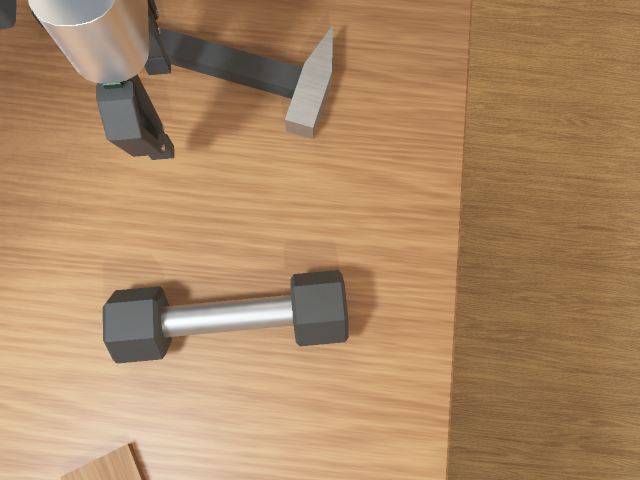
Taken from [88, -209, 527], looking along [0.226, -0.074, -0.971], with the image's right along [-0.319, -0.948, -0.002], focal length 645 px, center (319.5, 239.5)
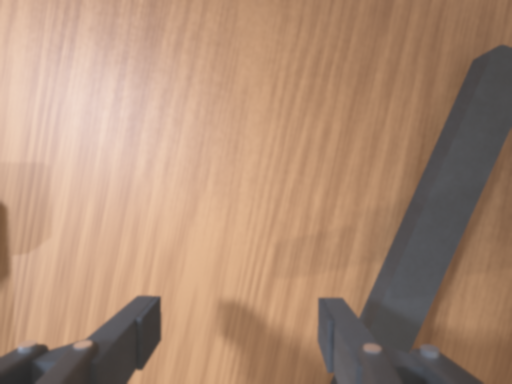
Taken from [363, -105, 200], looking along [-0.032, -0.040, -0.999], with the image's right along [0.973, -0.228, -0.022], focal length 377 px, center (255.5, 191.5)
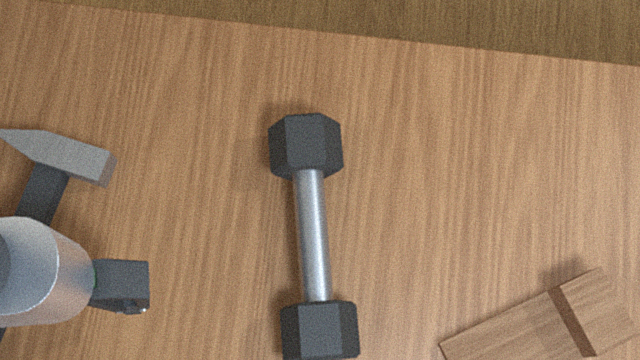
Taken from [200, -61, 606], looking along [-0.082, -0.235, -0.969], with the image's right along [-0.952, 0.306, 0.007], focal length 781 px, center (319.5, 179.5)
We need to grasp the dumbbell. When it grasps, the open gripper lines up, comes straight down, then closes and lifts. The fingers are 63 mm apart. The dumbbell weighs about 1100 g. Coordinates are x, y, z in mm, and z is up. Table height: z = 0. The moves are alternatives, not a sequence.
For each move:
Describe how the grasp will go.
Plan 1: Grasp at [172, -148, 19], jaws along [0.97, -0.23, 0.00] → It's held firmly, and lifts cleanly.
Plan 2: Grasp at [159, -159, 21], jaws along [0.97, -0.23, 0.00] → It's held firmly, and lifts cleanly.
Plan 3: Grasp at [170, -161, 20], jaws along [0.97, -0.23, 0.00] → It's held firmly, and lifts cleanly.
